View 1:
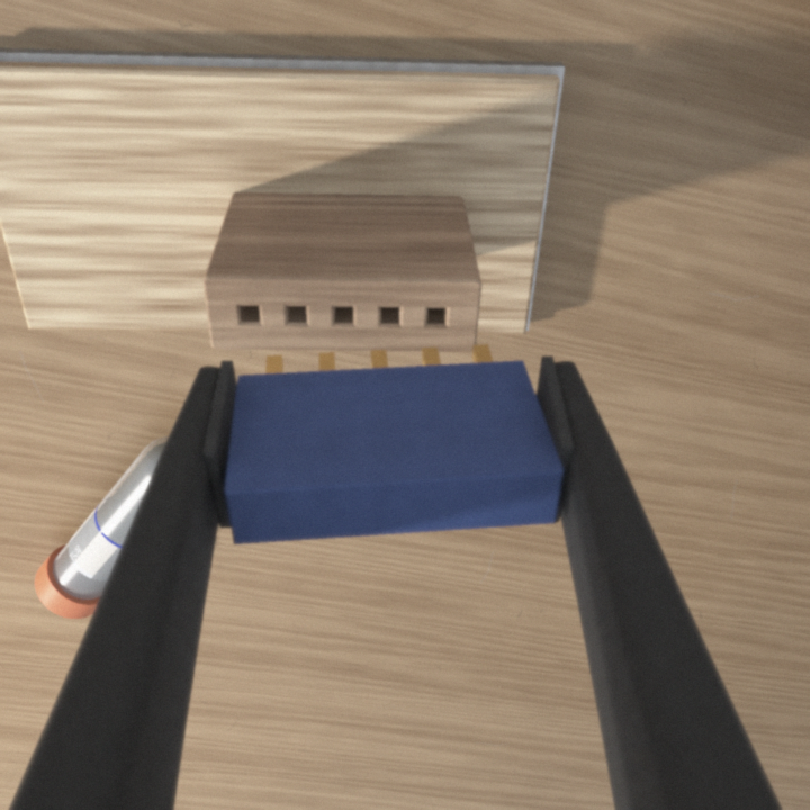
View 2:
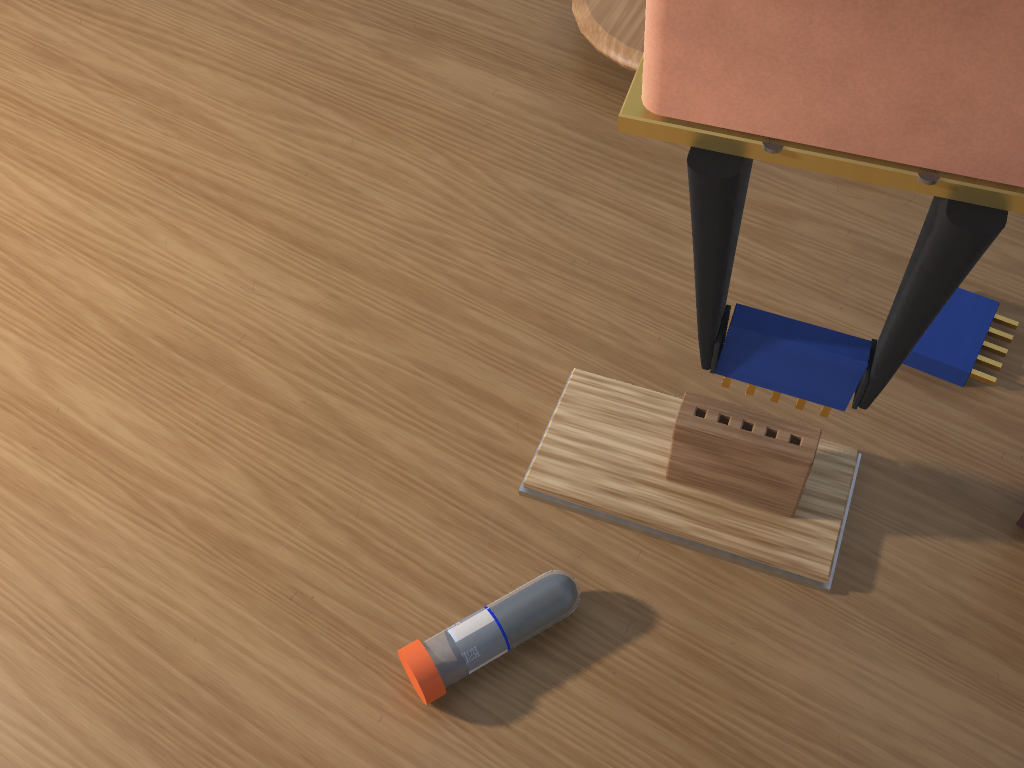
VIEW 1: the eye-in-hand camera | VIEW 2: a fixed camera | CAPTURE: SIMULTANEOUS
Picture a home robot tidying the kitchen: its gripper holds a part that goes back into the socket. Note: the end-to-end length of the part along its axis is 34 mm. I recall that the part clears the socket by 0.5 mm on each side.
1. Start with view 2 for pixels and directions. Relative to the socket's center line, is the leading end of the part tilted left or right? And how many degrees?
3.6° left
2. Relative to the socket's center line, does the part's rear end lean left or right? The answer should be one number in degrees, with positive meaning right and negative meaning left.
3.6
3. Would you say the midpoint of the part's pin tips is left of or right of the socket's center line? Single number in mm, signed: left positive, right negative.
-5.9
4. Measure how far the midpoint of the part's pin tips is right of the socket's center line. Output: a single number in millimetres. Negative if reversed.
5.9
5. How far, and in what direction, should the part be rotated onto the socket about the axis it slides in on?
1.8 degrees clockwise
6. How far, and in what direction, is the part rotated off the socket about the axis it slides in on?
1.8 degrees counterclockwise
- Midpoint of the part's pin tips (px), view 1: (378, 356)
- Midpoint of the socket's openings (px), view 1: (343, 316)
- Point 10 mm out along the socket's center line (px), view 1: (341, 347)
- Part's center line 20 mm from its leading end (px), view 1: (388, 436)
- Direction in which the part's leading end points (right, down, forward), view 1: [-0.09, -0.60, 0.80]
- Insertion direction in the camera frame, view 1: [-0.03, -0.59, 0.80]
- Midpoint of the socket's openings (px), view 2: (747, 425)
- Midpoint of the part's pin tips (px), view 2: (774, 399)
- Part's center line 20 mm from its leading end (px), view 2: (789, 361)
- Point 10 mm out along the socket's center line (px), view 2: (752, 408)
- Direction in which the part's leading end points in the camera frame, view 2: [-0.03, 0.58, 0.81]
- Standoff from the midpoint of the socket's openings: 15.3 mm
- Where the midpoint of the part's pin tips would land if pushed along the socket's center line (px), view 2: (766, 426)
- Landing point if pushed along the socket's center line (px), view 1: (378, 307)
